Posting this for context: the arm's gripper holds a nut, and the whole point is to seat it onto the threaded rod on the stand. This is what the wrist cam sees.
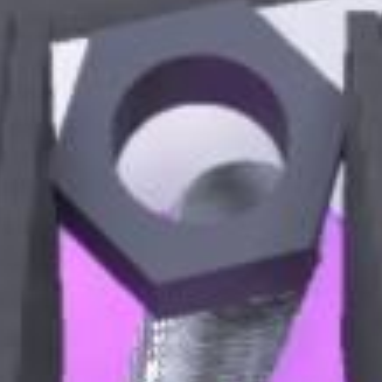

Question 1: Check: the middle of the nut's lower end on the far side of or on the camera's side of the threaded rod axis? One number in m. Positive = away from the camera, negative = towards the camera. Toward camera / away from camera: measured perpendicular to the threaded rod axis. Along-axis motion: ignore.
0.0001

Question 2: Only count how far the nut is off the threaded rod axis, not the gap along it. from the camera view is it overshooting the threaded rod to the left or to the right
to the left

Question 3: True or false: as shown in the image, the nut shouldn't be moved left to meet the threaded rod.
True

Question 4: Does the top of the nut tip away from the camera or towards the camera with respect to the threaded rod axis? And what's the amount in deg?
towards, 7.6°

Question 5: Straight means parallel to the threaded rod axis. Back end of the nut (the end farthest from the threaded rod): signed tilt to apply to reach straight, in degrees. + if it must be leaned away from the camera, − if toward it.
7.6°

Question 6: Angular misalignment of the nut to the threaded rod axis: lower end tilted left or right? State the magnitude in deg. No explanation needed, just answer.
right, 5.3°

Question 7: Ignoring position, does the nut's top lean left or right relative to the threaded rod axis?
left

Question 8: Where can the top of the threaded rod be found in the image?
[249, 227]

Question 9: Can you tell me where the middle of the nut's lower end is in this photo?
[200, 184]

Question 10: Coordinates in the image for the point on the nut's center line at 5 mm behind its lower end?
[200, 150]

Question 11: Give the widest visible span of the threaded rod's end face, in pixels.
153 px

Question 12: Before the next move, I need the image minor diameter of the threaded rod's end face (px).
138 px

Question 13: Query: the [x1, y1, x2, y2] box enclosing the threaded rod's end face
[174, 158, 324, 298]

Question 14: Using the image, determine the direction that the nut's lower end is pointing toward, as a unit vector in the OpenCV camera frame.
[-0.02, 0.31, 0.95]

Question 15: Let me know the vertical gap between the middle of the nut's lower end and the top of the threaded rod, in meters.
0.0029 m

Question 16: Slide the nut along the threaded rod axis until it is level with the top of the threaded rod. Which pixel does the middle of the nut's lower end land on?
[193, 208]

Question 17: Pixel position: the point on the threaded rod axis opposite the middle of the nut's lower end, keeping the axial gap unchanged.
[258, 204]
